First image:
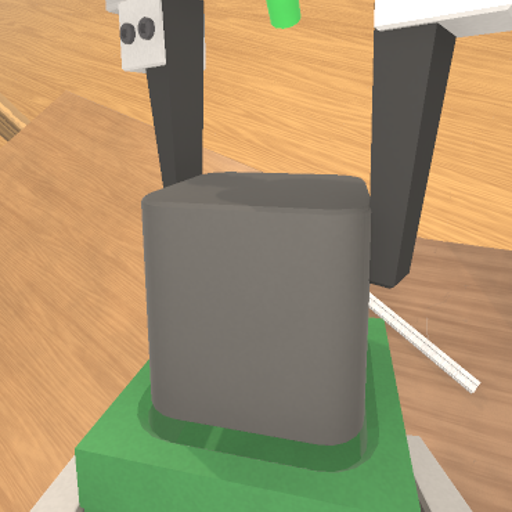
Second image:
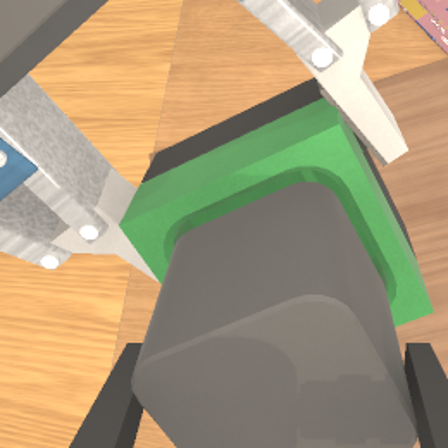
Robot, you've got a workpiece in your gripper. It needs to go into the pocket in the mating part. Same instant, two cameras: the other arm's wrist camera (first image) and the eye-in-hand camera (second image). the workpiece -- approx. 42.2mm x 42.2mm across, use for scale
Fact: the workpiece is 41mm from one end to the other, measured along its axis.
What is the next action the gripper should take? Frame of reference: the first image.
It's lined up and straight, so push it straight in.
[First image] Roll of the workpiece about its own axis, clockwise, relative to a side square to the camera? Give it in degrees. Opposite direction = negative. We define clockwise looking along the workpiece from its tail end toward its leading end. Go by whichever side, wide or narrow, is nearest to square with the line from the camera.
+12
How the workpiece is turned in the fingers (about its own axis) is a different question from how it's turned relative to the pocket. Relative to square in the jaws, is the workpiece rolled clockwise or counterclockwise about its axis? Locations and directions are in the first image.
counterclockwise
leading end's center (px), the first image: (267, 361)
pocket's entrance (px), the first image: (267, 367)
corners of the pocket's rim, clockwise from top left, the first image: (211, 311), (360, 328), (371, 470), (130, 425)
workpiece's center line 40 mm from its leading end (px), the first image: (267, 192)
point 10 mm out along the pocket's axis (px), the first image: (267, 327)
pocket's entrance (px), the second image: (282, 270)
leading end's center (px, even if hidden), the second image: (281, 274)
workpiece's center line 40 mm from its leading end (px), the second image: (278, 407)
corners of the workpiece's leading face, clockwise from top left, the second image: (165, 242), (321, 172), (392, 304), (247, 361)
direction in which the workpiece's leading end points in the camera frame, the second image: [0.00, -0.41, 0.91]
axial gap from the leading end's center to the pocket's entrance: 2 mm
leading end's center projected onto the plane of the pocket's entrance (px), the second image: (282, 270)
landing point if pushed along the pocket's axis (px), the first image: (267, 367)
